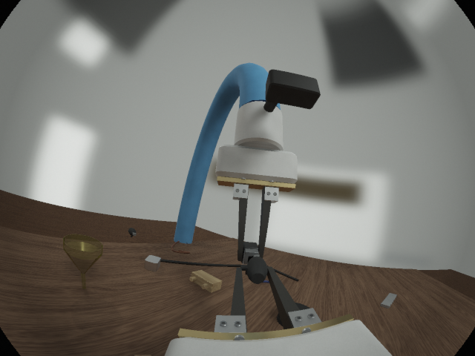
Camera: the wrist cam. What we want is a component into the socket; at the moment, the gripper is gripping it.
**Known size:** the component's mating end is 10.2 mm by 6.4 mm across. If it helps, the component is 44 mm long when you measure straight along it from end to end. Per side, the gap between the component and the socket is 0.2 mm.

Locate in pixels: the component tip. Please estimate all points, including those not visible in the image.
(255, 258)
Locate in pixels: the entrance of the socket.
(250, 259)
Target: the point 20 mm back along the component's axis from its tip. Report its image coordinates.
(256, 266)
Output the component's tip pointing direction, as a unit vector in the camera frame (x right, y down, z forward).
[0.06, 0.02, 1.00]
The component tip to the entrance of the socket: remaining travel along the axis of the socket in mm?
Can't tell exactly at this size: roughly 0 to 17 mm. A closer look would settle it.
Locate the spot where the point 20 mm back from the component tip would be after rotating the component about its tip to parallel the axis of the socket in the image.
(258, 266)
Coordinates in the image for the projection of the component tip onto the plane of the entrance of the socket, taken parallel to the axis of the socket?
(255, 258)
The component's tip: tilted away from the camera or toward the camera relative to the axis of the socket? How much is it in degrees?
Away, 1°
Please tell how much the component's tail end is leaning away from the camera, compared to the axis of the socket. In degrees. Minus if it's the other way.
-1
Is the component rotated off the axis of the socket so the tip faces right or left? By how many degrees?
Right, 4°
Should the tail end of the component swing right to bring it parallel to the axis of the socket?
Yes
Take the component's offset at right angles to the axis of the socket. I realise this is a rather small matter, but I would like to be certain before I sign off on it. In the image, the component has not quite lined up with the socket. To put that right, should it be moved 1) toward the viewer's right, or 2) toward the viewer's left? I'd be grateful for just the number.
2
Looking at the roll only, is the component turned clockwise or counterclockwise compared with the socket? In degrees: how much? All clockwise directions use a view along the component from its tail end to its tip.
Can't tell exactly from this view: somewhere between 23° clockwise and 8° counterclockwise. A closer look or another angle would help.
